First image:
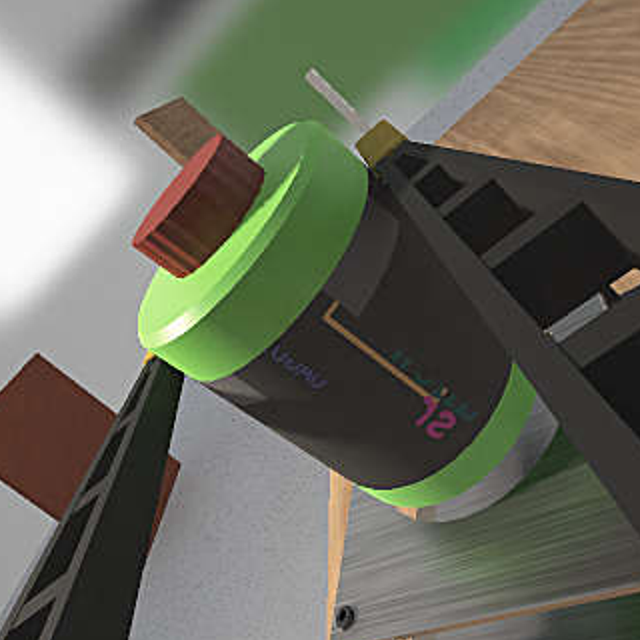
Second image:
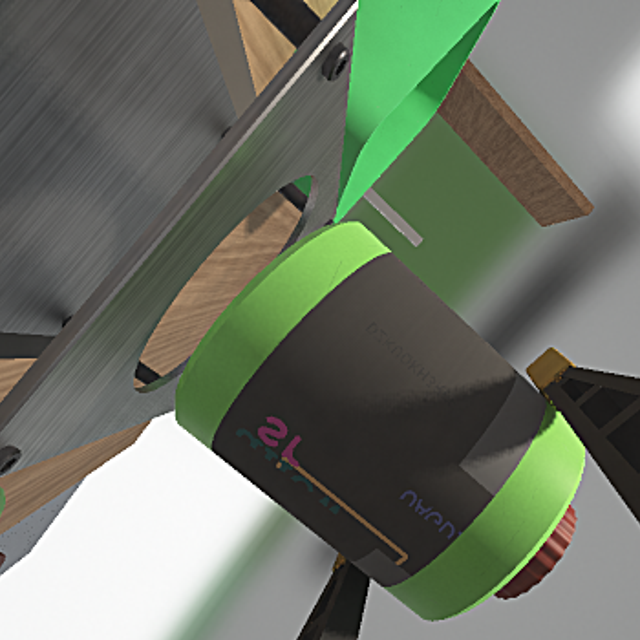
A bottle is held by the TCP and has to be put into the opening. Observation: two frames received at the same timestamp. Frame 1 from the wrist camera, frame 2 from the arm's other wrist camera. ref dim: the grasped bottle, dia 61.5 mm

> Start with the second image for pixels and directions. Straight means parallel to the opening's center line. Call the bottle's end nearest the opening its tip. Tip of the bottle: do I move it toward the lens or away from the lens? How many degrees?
Toward the lens, 9°

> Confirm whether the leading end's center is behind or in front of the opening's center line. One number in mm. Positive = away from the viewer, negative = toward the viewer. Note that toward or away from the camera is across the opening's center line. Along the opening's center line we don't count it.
-2.8

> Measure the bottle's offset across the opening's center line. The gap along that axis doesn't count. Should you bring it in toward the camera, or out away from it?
Out away from it

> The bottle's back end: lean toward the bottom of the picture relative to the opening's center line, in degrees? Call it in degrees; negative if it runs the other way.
+2

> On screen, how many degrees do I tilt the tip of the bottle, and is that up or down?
2°, down
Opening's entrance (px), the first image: (460, 408)
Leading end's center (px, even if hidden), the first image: (433, 389)
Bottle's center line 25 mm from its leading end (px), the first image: (368, 338)
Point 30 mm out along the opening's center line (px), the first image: (383, 339)
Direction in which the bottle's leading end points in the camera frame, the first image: [0.74, 0.60, 0.30]
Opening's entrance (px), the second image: (233, 288)
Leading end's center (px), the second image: (272, 323)
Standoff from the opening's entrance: 11.5 mm
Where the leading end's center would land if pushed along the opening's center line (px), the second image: (229, 289)
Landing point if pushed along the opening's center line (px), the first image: (462, 415)
